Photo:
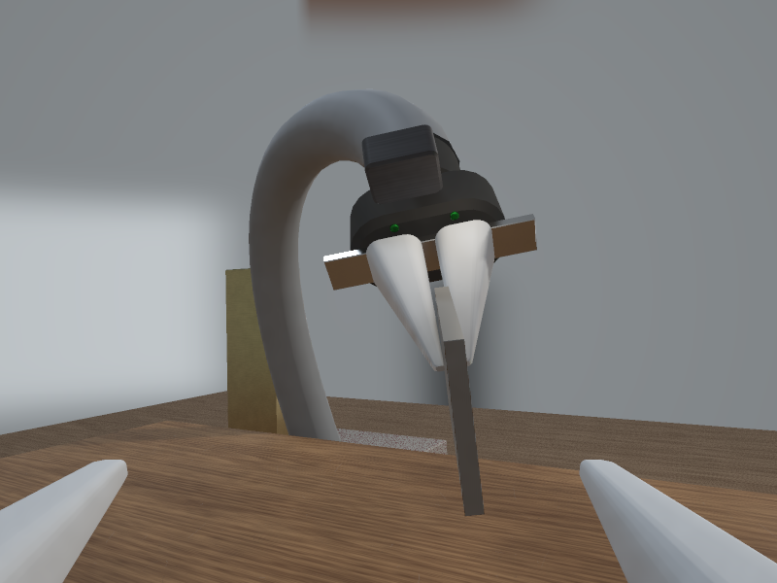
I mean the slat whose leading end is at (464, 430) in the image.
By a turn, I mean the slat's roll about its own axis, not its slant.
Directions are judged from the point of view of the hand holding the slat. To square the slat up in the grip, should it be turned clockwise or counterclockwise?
Clockwise
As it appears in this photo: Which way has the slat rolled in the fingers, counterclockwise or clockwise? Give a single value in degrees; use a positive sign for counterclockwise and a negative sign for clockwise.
-4
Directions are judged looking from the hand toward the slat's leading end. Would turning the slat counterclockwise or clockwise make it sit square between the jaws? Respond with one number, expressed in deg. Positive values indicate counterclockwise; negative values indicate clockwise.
-4
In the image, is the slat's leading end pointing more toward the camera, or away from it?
Toward
